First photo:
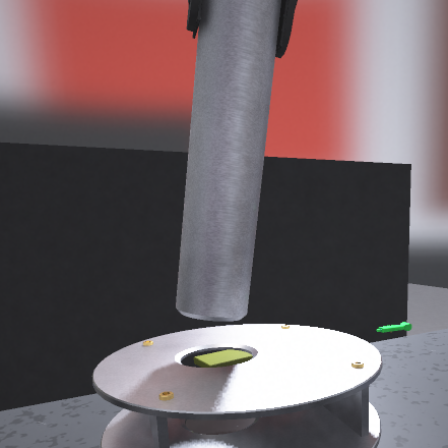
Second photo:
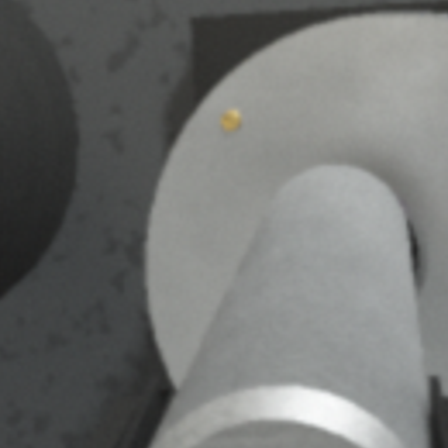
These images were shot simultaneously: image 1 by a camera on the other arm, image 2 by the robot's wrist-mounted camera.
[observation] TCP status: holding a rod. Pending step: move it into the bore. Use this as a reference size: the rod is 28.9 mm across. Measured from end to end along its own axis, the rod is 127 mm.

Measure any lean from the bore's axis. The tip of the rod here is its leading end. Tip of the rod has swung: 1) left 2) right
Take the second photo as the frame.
1
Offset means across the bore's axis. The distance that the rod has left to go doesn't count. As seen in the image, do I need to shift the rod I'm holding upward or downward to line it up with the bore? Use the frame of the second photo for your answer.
downward
